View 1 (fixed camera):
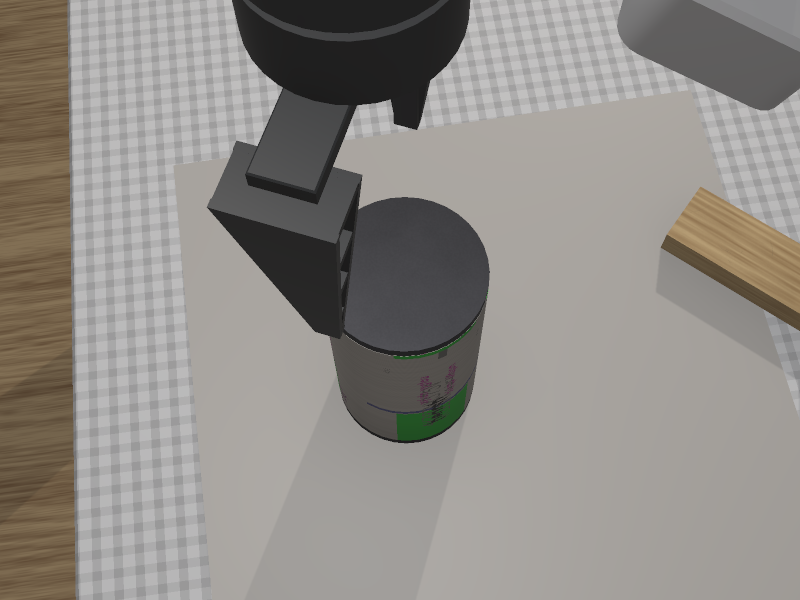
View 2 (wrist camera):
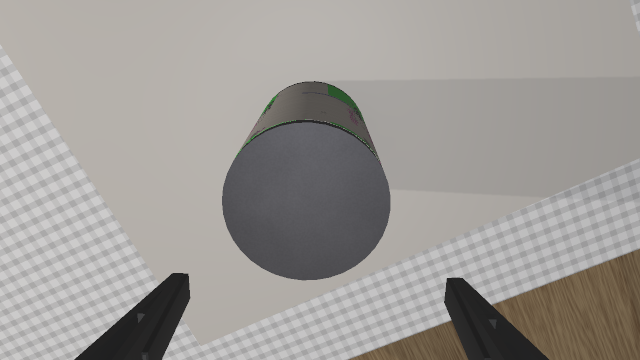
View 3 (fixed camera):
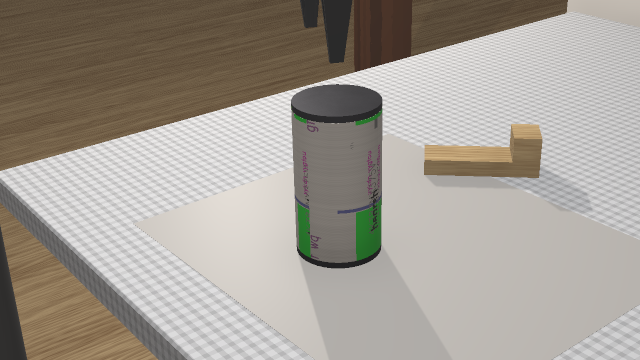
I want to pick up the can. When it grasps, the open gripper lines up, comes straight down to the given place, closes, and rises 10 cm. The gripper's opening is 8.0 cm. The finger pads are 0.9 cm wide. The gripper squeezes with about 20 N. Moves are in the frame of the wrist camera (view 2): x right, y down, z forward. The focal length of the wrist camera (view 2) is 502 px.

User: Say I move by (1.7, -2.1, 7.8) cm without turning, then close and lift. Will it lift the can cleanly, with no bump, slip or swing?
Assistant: No
